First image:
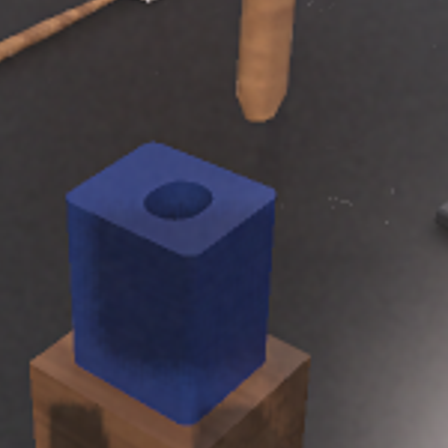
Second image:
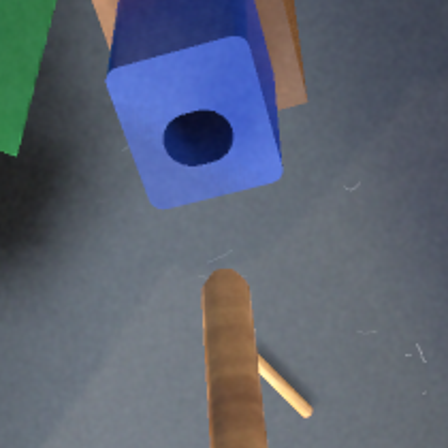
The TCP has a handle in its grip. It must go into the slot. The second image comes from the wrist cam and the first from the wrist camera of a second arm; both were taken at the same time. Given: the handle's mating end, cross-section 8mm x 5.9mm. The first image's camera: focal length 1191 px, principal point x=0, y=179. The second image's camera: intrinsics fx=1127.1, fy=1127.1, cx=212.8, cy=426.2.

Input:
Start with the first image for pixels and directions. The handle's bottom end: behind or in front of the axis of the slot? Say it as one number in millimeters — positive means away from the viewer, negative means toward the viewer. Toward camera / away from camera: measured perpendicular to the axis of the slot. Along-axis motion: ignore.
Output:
-8.2
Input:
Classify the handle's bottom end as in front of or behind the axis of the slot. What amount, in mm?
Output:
In front, 8.2 mm
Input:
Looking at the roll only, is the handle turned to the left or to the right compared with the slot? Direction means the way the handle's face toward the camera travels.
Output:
Left
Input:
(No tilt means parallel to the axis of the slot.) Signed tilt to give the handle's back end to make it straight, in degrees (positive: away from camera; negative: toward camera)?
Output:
-2°
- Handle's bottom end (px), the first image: x=259, y=114
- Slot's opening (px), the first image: x=178, y=200
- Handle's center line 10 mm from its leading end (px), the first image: x=264, y=54
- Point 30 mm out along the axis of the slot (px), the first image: x=180, y=38
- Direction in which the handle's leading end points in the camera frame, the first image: [0.04, 0.86, 0.51]
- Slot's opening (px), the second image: x=198, y=138
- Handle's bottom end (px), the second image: x=224, y=277
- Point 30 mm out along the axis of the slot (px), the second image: x=196, y=234
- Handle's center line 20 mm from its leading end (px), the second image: x=230, y=352
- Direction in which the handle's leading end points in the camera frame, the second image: [-0.04, -0.67, 0.74]
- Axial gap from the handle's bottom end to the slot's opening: 21.4 mm
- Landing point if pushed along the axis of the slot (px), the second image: x=223, y=209
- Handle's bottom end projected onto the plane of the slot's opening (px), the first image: x=253, y=231
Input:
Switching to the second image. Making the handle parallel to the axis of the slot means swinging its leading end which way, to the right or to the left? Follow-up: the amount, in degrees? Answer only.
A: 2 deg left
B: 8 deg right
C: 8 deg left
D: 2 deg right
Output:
D
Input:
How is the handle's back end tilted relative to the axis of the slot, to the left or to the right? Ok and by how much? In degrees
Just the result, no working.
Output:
Right, 2 deg
